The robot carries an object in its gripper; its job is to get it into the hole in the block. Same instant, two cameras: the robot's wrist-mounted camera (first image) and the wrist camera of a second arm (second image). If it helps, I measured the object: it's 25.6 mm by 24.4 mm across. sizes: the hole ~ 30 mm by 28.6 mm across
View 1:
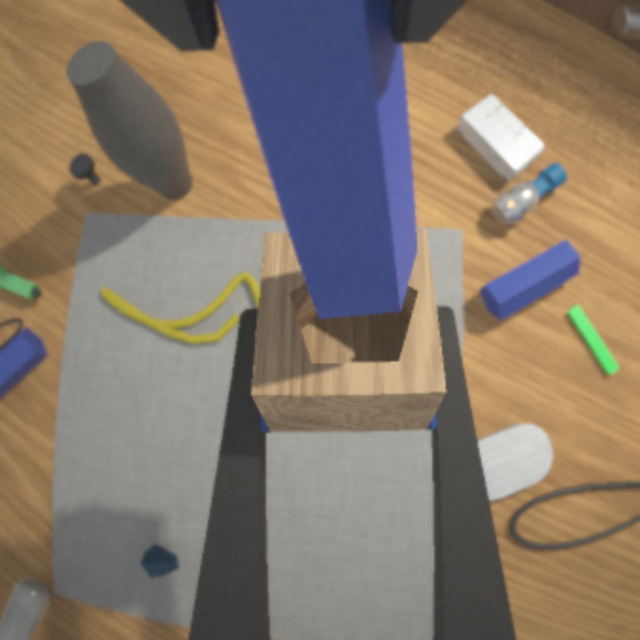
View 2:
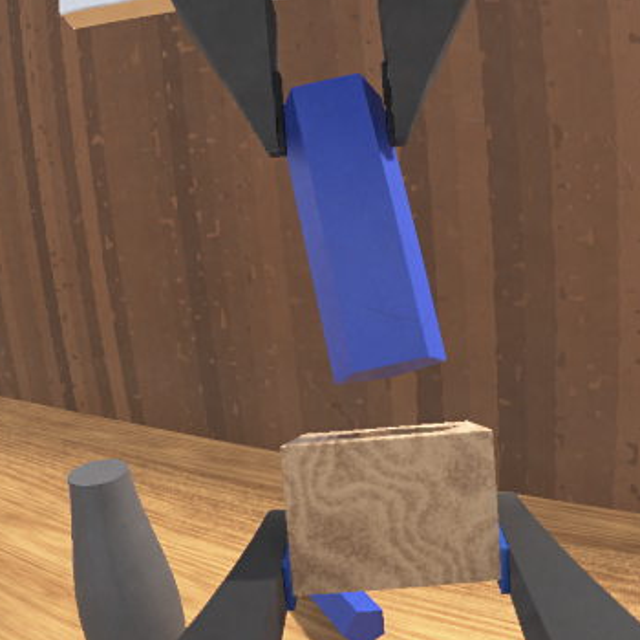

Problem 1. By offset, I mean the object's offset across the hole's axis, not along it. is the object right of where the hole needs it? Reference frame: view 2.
yes
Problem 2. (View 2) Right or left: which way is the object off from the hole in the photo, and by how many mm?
Right, 0.7 mm
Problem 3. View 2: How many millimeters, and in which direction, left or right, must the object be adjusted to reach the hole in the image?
0.7 mm, left
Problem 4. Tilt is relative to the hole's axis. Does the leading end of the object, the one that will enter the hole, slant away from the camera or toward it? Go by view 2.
toward
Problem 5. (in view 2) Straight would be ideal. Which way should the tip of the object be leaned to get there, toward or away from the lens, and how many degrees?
Away from the lens, 5°
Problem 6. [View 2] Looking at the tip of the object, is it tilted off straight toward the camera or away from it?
Toward
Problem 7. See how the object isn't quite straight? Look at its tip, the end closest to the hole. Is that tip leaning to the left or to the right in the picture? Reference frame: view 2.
Right
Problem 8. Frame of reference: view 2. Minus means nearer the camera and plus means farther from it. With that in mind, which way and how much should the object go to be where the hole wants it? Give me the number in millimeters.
-2.0 mm
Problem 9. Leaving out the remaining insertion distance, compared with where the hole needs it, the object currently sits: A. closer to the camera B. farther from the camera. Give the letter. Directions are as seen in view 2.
B
